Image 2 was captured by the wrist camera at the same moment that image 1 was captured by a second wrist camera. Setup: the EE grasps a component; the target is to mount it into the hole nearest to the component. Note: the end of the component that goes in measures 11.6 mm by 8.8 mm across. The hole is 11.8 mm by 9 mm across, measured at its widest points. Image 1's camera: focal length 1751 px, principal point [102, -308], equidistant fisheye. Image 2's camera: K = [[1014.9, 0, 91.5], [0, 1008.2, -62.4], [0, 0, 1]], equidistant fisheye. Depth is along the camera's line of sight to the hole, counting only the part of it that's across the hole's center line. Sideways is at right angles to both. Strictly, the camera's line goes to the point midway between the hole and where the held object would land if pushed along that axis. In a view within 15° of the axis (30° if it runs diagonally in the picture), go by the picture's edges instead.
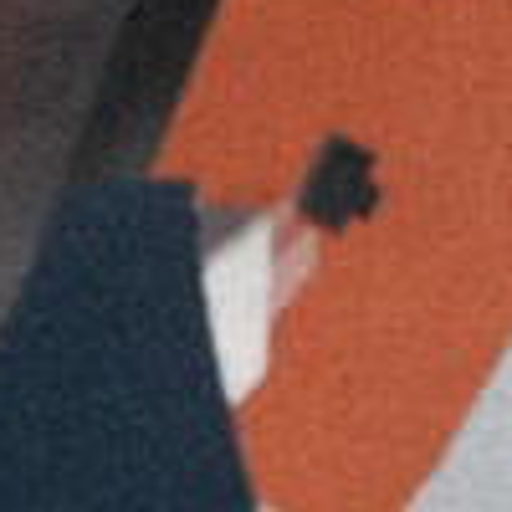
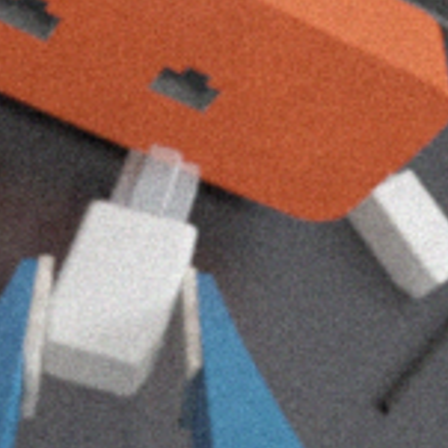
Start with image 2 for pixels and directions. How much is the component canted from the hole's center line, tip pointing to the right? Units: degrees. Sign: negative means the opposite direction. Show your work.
Tip at [163, 170]
30 mm back along its center line: [112, 307]
If it were straight, that would be at [144, 321]
The difference has a component of 32.6 px to the left
At about 6.84 px/mm, that's 32.6 / 6.84 = 4.8 mm
Its back end leans asin(4.8 / 30) = 9° that way, so its tip points to the right
=> +9
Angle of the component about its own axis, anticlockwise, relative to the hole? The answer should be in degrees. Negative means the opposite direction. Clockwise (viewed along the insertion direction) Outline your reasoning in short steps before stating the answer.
Across its tip, its midline runs from [130, 161] to [197, 178]
Matched to the hole, that would run from [134, 152] to [193, 187]
So it's rolled about 23° anticlockwise
=> +23
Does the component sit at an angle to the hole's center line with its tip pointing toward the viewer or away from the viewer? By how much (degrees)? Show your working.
If it were straight, the component would be seen about 50° from end-on
It's seen about 47° from end-on
Its back end leans 50 - 47 = 3° toward the viewer, so its tip points away from the viewer
=> Away, 3 degrees
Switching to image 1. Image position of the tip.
[262, 241]
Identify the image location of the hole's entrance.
[332, 183]
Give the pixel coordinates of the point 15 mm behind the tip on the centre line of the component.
[209, 286]
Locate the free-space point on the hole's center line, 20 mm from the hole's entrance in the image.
[261, 261]
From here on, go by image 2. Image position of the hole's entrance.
[184, 89]
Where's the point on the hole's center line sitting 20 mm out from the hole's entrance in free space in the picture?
[175, 173]
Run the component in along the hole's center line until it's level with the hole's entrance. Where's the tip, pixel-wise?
[173, 89]
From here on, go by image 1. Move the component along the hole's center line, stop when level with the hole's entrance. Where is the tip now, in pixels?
[330, 166]
